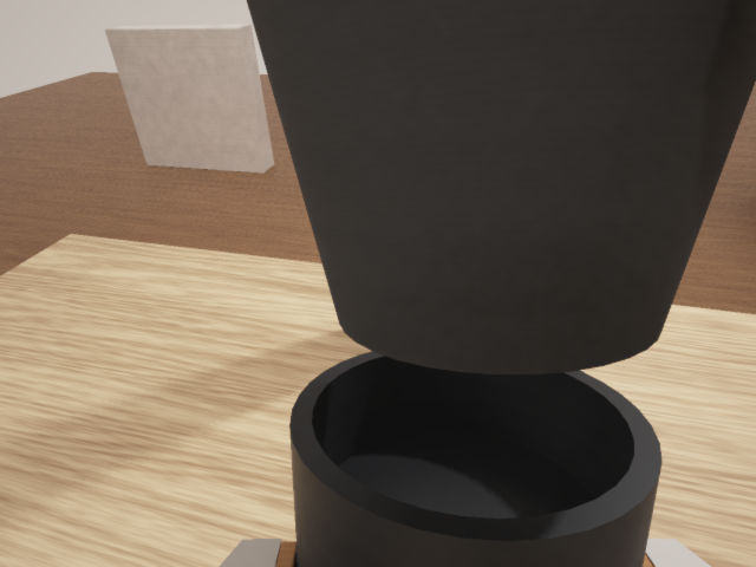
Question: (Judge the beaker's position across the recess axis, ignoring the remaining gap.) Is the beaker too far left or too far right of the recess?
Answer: right
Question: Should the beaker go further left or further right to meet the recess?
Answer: left
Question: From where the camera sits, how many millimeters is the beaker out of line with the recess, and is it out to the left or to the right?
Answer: 2.0 mm, to the right
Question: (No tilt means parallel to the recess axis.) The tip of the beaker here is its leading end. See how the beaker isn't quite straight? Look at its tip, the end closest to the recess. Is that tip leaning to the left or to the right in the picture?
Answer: Right
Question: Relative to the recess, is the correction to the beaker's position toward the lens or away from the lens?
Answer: Away from the lens
